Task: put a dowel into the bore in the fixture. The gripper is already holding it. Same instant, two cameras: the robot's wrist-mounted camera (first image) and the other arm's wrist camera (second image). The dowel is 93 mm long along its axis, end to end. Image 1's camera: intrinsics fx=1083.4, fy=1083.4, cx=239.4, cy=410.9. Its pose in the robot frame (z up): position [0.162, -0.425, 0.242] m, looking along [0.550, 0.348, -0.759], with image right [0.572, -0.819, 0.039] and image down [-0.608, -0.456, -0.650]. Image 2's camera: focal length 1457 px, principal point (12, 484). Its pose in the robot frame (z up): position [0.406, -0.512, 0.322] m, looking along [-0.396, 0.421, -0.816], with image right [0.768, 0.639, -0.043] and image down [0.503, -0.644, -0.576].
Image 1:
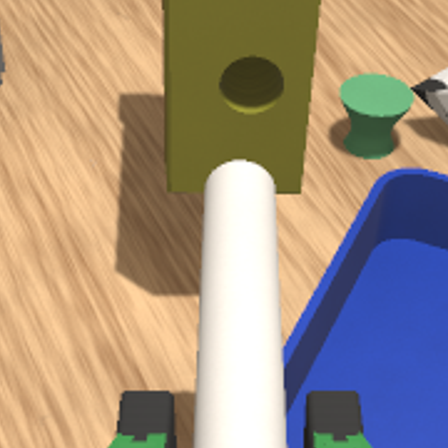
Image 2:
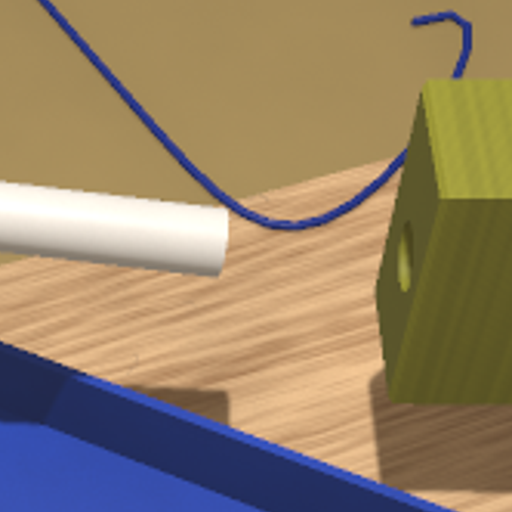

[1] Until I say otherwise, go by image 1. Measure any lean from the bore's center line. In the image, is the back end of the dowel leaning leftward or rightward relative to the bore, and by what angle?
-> Leftward, 2°
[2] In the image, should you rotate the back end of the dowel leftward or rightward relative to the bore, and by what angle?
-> Rightward, 2°
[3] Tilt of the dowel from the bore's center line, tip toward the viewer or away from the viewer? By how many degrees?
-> 7 deg away
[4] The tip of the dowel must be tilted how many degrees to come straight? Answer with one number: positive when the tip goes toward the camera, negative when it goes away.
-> +7°
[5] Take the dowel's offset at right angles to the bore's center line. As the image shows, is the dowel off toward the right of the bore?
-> No
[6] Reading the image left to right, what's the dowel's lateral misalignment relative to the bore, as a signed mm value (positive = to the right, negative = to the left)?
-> -3.8 mm
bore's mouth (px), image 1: (251, 85)
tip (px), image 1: (239, 192)
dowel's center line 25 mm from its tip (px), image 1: (239, 268)
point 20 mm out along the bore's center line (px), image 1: (256, 142)
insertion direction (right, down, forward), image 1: [-0.04, -0.76, 0.65]
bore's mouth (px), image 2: (406, 256)
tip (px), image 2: (222, 243)
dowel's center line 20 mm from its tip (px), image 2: (121, 231)
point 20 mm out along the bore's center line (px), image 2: (301, 256)
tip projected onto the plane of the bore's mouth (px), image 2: (403, 244)
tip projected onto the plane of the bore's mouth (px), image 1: (233, 87)
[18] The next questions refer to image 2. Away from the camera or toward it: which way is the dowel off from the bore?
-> away
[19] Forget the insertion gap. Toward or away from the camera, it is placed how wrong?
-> Too far away from the camera
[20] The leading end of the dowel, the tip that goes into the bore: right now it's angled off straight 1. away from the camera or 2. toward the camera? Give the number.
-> 1
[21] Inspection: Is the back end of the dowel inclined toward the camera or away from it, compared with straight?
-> The back end is inclined 3° toward the camera.
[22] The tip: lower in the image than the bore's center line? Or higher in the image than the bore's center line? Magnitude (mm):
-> 2.4 mm higher
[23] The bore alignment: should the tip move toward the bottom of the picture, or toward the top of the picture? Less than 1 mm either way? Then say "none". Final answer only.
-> down
